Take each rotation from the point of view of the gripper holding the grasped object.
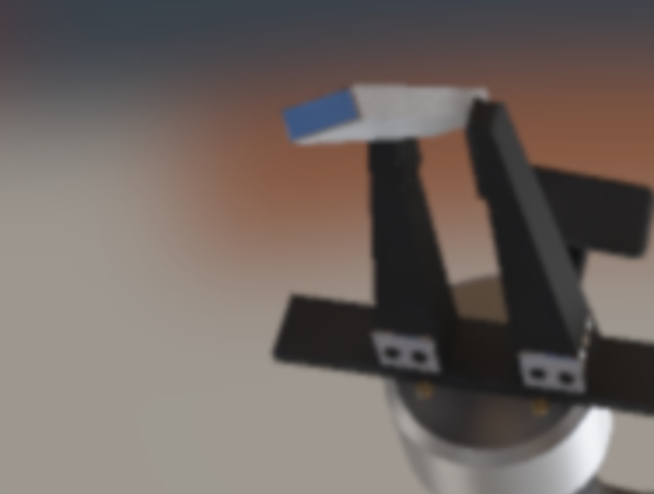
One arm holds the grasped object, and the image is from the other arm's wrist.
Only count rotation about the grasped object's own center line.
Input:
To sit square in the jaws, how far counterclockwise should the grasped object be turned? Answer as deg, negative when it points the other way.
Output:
23
